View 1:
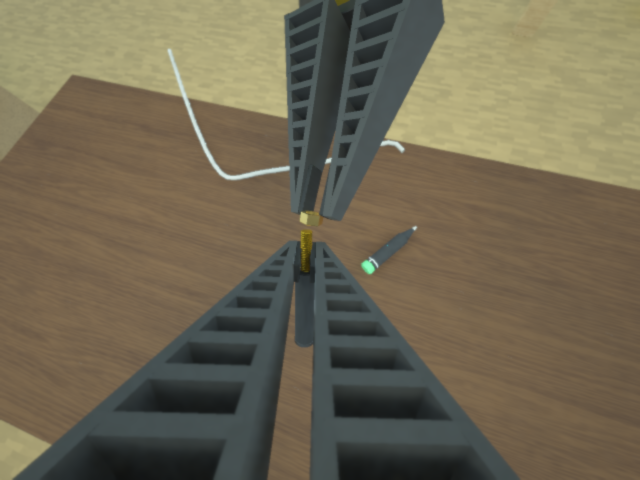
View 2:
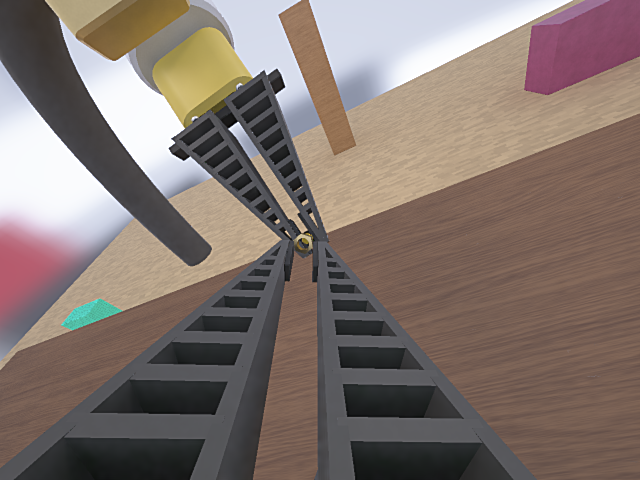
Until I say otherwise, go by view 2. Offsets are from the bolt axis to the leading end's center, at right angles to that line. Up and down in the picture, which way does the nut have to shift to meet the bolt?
Up
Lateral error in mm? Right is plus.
-0.9 mm
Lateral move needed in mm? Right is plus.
0.9 mm
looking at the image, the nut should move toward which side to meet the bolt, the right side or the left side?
the right side
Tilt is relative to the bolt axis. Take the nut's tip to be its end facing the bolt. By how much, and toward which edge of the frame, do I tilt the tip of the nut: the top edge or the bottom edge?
6° toward the bottom edge
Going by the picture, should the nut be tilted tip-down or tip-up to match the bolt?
tip-down
